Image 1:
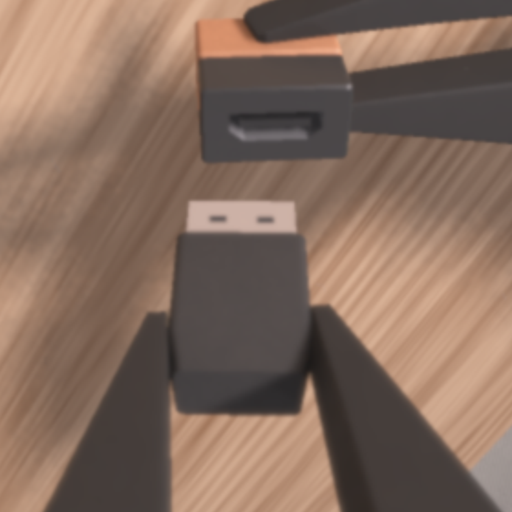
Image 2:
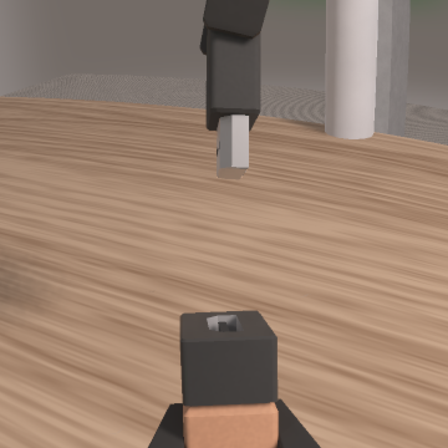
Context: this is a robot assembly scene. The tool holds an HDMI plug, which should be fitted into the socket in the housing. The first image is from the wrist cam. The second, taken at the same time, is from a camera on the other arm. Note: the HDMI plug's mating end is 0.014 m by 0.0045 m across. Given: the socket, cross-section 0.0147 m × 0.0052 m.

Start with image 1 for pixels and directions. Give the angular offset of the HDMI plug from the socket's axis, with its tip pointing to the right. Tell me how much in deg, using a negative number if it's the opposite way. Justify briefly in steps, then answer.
Tip at (241, 213)
30 mm back along its center line: (239, 375)
If it were straight, that would be at (260, 384)
The difference has a component of 19.7 px to the left
At about 8.94 px/mm, that's 19.7 / 8.94 = 2.2 mm
Its tail end leans asin(2.2 / 30) = 4° that way, so its tip points to the right
Answer: 4
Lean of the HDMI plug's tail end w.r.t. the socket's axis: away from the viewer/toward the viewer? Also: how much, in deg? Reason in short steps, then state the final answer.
Tip at (241, 213)
30 mm back along its center line: (239, 375)
If it were straight, that would be at (260, 384)
The difference has a component of 11.6 px toward the viewer
At about 5.74 px/mm, that's 11.6 / 5.74 = 2.0 mm
Its tail end leans asin(2.0 / 30) = 4° that way, so its tip points away from the viewer
Answer: 4° toward
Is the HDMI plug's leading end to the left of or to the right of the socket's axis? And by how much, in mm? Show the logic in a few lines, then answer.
Tip at (241, 213), socket at (276, 126)
Gap along the axis ≈ 24.1 mm
Pushed straight in, it lands at (230, 114)
Its miss has a component of 44.1 px to the left
Scale that way ≈ 6.41 px/mm
Offset = 44.1 / 6.41 = 6.9 mm
Answer: 6.9 mm left
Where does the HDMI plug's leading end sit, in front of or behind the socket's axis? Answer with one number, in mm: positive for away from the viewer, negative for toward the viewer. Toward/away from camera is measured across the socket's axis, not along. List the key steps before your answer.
Image 1: tip at (241, 213), socket at (276, 126)
Image 2: tip at (231, 174), socket at (223, 323)
Let g be the gap along the axis, d the offset away from image 1's camera, and s the offset to the right in image 1
s ≈ -6.9 mm
In image 1 it looks 10.8 mm out along the axis: 0.58 g + 0.82 d + 0.03 s = 10.8
In image 2 it looks 25.1 mm out along the axis: 0.98 g - 0.04 d - 0.18 s = 25.1
Solving: g = 24.2 mm, d = -3.7 mm
Answer: -3.7
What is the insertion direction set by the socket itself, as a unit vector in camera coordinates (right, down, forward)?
[-0.03, -0.68, 0.73]
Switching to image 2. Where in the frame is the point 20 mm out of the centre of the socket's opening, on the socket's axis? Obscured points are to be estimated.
(219, 198)
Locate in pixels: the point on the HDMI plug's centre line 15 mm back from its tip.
(231, 89)
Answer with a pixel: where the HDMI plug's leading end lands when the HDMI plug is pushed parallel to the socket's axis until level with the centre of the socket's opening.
(235, 315)
